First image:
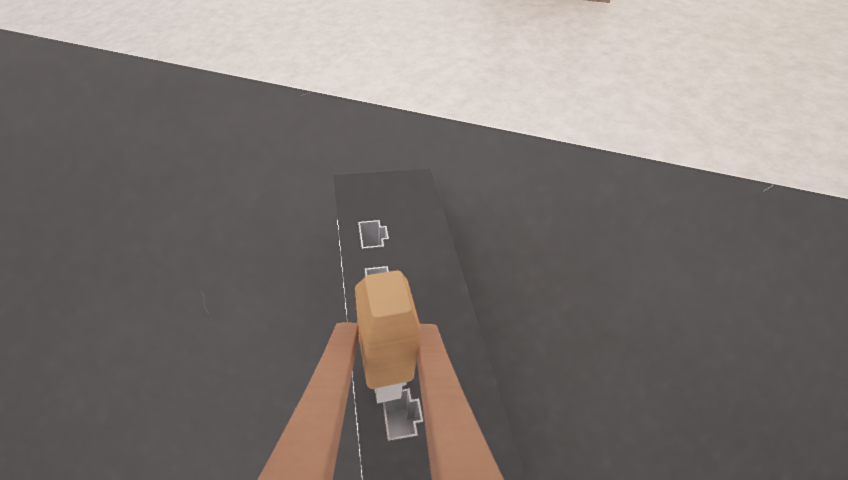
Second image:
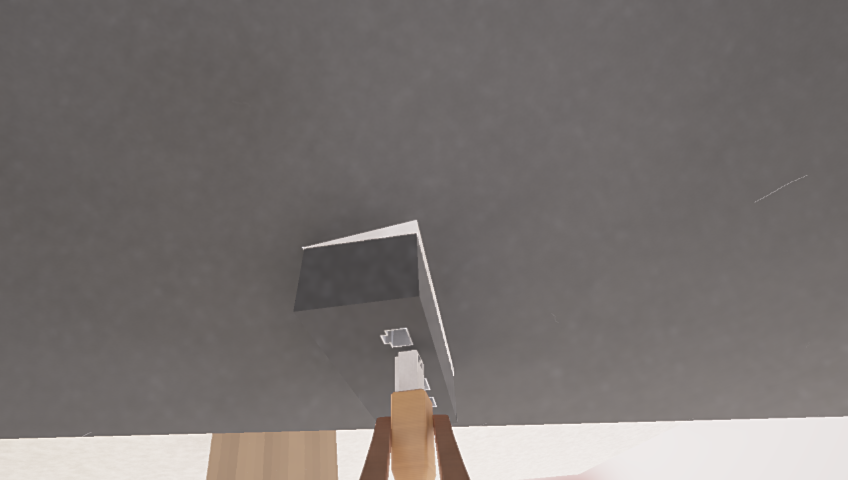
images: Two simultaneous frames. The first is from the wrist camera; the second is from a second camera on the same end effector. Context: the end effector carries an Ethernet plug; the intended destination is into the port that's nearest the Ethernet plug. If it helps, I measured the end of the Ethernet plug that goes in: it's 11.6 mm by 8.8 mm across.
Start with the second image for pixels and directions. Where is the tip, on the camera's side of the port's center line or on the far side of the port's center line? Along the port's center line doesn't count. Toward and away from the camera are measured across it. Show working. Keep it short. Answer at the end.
The second image: tip at [411, 357], port at [399, 337]
The first image: tip at [385, 380], port at [399, 413]
Let g be the gap along the axis, d the offset away from the second image's camera, and s the offset to the right in the second image
s ≈ 4.2 mm
In the second image it looks 7.2 mm out along the axis: 0.88 g + 0.47 d - 0.01 s = 7.2
In the first image it looks 8.2 mm out along the axis: 0.32 g + 0.95 d - 0.08 s = 8.2
Solving: g = 4.2 mm, d = 7.6 mm
Answer: far side
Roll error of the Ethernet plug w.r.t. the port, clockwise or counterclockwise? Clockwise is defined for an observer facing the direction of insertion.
counterclockwise
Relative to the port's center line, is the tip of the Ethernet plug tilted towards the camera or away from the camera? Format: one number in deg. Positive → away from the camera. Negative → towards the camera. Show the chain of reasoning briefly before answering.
Tip at [411, 357]
30 mm back along its center line: [413, 443]
If it were straight, that would be at [413, 443]
The difference has a component of 0.0 px towards the camera
At about 0.89 px/mm, that's 0.0 / 0.89 = 0.0 mm
Its rear end leans asin(0.0 / 30) = 0° that way
Answer: 0
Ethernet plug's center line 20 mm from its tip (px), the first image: [385, 348]
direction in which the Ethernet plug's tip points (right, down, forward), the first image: [-0.08, 0.63, 0.77]
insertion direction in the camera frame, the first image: [-0.08, 0.63, 0.77]
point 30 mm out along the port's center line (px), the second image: [399, 423]
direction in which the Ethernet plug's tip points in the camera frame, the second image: [-0.04, -0.77, 0.64]
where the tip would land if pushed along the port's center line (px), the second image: [410, 347]
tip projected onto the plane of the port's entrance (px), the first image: [384, 386]
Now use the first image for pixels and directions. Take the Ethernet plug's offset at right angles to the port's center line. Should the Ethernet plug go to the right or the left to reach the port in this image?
The right
